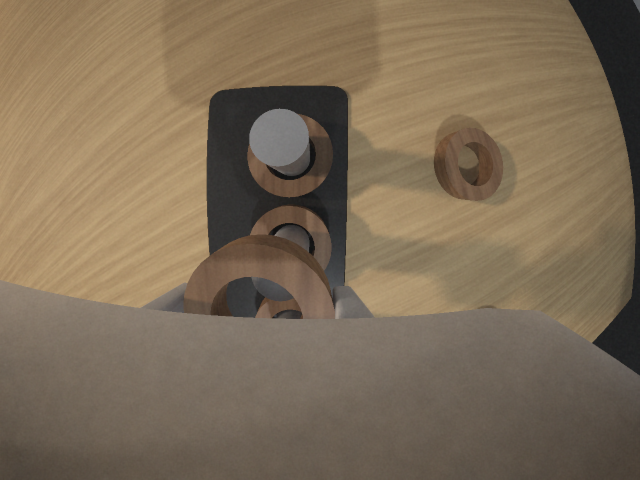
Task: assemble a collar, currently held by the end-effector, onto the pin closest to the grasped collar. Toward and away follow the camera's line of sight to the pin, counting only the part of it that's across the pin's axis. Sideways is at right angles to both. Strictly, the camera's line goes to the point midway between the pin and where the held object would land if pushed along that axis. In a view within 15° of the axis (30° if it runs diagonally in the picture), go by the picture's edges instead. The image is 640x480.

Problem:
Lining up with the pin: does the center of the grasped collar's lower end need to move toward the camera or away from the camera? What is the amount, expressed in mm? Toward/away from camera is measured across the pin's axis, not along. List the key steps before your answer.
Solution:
Leading end at x=264, y=300, pin at x=279, y=275
Gap along the axis ≈ 11.5 mm
Pushed straight on, it lands at x=269, y=289
Its miss has a component of 16.8 px away from the camera
Scale that way ≈ 2.3 px/mm
Offset = 16.8 / 2.3 = 7.3 mm
Final answer: toward, 7.3 mm
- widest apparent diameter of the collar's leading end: 131 px
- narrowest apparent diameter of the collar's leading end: 118 px
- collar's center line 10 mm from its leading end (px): x=259, y=311
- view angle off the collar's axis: 25°
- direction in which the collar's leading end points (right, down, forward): [-0.03, -0.18, 0.98]
